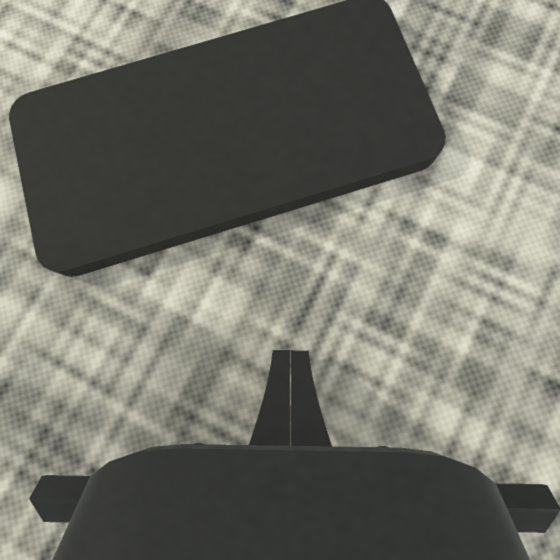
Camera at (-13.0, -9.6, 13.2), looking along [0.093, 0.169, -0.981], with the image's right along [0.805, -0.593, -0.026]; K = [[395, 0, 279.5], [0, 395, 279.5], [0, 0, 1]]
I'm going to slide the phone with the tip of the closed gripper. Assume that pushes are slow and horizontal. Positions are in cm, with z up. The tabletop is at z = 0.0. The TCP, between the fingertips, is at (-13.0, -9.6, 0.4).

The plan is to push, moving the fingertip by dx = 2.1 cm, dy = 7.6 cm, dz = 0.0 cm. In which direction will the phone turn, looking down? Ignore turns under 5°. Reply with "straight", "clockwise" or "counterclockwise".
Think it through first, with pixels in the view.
The push goes from (290, 356) to (210, 144).
In the view, it goes mostly up.
The center of mass is at (224, 131).
The push's line passes left of the center of mass.
Pushing up, left of the center of mass, turns it clockwise.
Answer: clockwise

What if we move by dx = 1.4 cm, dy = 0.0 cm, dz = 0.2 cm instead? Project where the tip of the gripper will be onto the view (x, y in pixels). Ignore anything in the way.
(325, 329)

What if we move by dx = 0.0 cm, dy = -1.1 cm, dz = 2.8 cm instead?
(316, 391)
